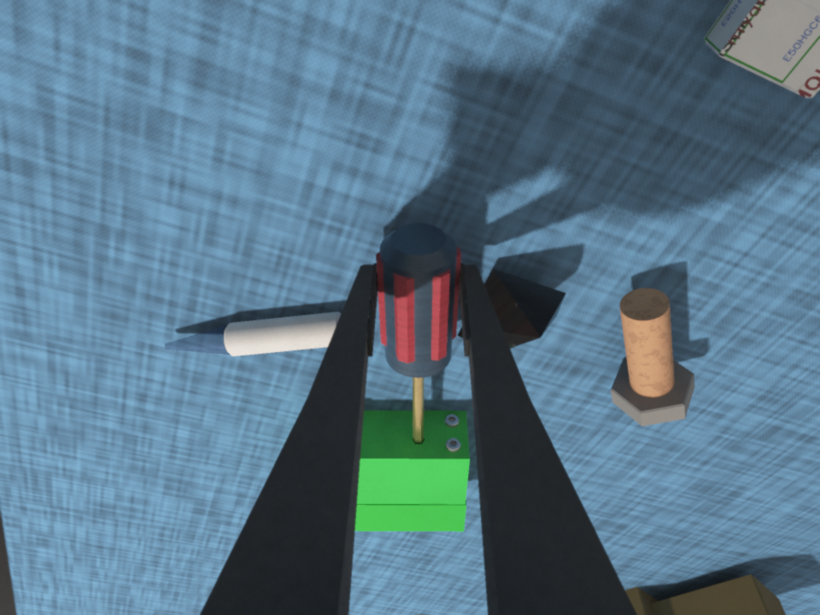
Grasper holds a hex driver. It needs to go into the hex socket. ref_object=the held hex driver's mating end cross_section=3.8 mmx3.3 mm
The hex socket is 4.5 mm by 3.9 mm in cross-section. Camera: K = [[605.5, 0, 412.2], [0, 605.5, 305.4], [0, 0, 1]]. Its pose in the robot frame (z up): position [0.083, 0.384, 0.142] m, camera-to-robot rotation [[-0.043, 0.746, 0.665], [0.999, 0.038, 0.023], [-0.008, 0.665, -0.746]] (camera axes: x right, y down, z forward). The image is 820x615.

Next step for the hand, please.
It's lined up and straight, so push it straight in.
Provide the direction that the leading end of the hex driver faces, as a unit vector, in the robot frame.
[1.00, 0.05, 0.00]
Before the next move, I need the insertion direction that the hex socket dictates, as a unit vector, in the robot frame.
[1.00, 0.05, 0.00]
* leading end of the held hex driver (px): [418, 439]
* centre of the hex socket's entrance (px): [418, 439]
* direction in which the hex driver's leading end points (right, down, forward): [0.01, 0.75, 0.67]
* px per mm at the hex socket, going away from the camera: 2.3
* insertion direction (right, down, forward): [0.01, 0.75, 0.67]
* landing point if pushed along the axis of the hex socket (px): [418, 439]
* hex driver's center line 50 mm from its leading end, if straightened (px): [418, 338]
